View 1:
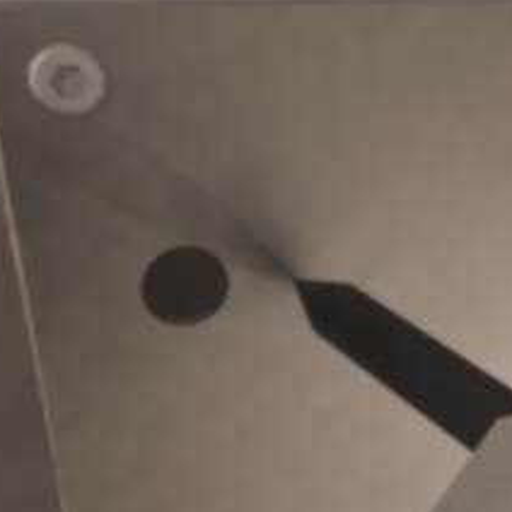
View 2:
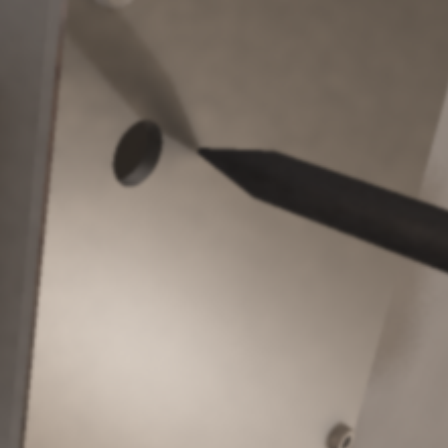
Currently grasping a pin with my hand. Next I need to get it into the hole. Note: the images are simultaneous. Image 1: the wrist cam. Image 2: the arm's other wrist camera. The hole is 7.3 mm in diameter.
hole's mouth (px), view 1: (186, 286)
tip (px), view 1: (297, 283)
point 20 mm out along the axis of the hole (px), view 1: (261, 368)
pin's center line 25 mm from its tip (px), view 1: (442, 385)
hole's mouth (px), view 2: (138, 153)
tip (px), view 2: (199, 150)
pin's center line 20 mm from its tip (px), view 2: (379, 216)
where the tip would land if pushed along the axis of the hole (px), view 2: (198, 150)
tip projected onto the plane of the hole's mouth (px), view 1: (296, 282)
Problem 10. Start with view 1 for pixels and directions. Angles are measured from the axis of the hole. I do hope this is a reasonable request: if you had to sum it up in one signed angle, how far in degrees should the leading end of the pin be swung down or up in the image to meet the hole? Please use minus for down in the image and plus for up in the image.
-2°
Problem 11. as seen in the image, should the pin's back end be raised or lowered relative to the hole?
it should be raised.
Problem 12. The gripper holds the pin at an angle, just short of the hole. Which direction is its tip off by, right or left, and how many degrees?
Left, 5 degrees
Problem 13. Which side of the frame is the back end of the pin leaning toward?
Right
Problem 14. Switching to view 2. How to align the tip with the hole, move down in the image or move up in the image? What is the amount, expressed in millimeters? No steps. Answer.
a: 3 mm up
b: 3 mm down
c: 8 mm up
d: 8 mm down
b
